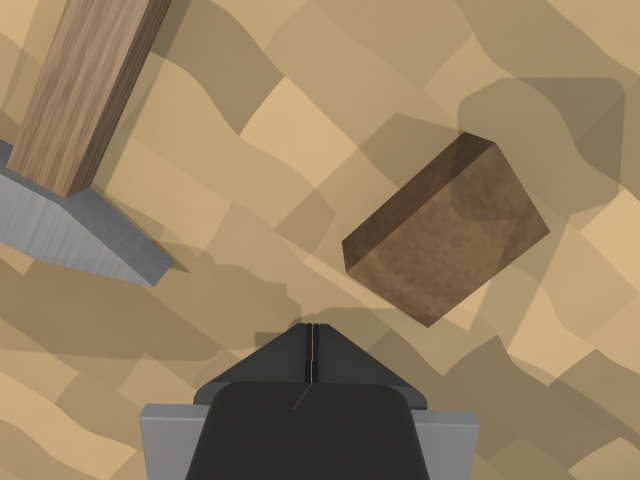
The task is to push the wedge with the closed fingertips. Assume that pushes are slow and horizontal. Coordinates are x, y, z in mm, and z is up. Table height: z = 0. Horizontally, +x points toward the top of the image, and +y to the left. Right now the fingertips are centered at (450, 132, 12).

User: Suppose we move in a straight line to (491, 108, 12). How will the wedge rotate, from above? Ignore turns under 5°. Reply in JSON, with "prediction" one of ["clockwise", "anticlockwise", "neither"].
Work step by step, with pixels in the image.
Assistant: The push goes from (312, 340) to (378, 239).
In the image, it goes mostly up.
The center of mass is at (439, 231).
The push's line passes left of the center of mass.
Pushing up, left of the center of mass, turns it clockwise.
Answer: {"prediction": "clockwise"}

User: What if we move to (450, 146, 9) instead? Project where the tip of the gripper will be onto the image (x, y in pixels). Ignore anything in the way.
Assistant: (276, 336)

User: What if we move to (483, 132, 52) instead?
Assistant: (309, 317)
